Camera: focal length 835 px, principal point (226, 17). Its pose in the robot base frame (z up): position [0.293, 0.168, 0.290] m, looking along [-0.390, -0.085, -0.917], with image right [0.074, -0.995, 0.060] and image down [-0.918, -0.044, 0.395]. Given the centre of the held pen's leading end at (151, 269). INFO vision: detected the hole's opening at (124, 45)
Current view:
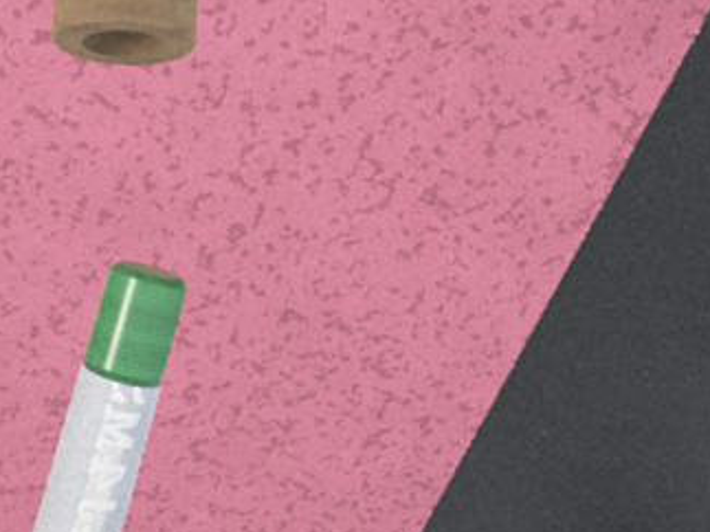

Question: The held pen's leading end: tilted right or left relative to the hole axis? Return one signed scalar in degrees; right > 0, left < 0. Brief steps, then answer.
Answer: Leading end at (151, 269)
20 mm back along its center line: (106, 429)
If it were straight, that would be at (144, 441)
The difference has a component of 38.4 px left
At about 8.19 px/mm, that's 38.4 / 8.19 = 4.7 mm
Its back end leans asin(4.7 / 20) = 14° that way, so its leading end points right
So: +14
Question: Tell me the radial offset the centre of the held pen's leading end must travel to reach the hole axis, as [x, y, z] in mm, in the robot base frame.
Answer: [5.2, 4.8, 5.4]
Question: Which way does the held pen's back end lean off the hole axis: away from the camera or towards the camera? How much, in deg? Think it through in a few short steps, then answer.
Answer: If it were straight, the held pen would be seen about 86° from end-on
It's seen about 97° from end-on
Its back end leans 97 - 86 = 11° away from the camera, so its leading end points towards the camera
So: 11° away
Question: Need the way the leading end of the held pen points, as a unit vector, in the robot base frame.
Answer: [0.82, -0.24, -0.52]
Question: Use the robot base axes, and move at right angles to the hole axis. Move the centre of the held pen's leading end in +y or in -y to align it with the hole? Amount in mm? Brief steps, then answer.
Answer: Move right ≈ -4.9 mm, along [-0.01, -1.00, -0.01]
Move away from the camera ≈ -7.5 mm, along [-0.69, 0.01, -0.72]
y: -4.9 × -1.0 + -7.5 × 0.01 = 4.8 mm
So: 4.8 mm +y
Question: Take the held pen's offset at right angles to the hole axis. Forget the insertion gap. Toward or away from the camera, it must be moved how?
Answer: Toward the camera
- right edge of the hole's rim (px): (166, 46)
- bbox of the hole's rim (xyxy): [81, 30, 166, 57]
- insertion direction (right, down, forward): [0.01, -0.94, 0.35]
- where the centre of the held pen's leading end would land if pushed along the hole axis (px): (159, 63)
